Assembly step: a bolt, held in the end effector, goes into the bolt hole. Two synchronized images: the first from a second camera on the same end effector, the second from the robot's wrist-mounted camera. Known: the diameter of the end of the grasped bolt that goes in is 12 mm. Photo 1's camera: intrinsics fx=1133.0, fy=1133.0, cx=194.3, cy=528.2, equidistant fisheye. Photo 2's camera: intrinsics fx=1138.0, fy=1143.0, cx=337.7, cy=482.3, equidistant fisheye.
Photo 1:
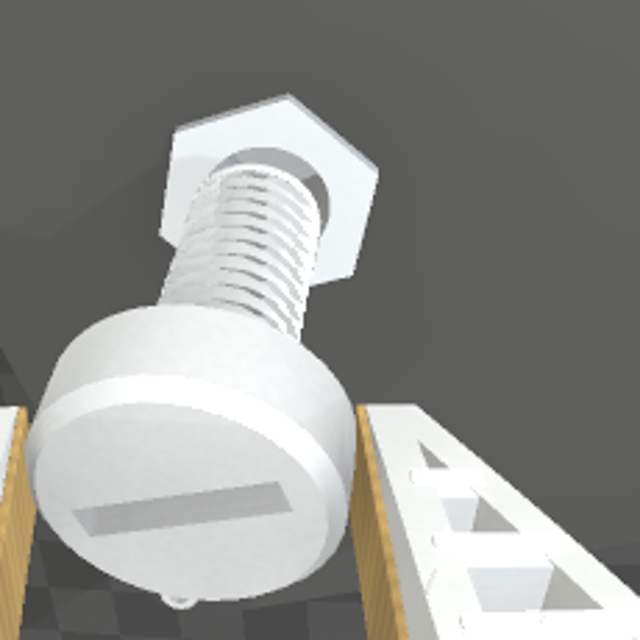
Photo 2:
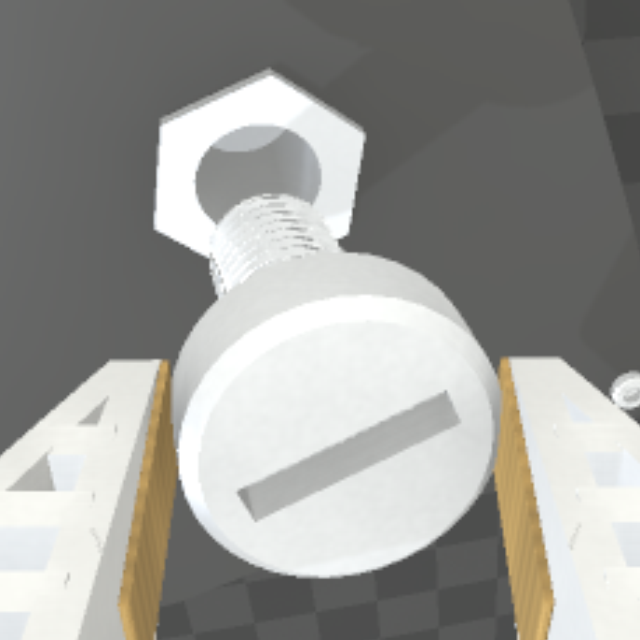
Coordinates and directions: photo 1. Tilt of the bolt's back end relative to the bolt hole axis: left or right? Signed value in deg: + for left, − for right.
0.9

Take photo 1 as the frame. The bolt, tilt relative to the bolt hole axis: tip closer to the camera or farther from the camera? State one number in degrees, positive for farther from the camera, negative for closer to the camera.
-8.4

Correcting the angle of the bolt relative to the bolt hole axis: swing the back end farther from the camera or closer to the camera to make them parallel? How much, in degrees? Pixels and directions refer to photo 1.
Closer, 8.4 deg

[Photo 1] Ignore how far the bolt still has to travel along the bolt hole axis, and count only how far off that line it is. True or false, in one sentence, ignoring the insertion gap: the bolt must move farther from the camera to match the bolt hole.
True, it must move farther from the camera.

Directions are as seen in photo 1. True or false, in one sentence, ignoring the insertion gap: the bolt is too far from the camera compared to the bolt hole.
False, it is not too far from the camera.
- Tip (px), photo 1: (257, 215)
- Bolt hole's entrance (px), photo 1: (266, 205)
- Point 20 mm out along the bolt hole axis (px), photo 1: (241, 311)
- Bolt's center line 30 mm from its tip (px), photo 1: (193, 456)
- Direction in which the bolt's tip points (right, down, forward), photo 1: [0.19, -0.76, 0.62]
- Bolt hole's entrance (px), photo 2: (258, 181)
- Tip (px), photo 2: (269, 249)
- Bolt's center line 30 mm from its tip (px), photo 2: (333, 417)
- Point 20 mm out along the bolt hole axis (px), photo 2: (284, 294)
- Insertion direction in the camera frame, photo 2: [-0.16, -0.68, 0.71]
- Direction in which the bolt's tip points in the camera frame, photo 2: [-0.20, -0.57, 0.80]
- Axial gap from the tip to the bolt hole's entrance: 8.1 mm
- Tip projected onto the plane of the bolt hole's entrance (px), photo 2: (260, 207)
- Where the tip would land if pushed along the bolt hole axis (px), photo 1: (266, 178)

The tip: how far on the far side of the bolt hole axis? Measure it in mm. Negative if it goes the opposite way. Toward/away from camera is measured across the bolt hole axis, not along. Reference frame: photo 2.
2.9
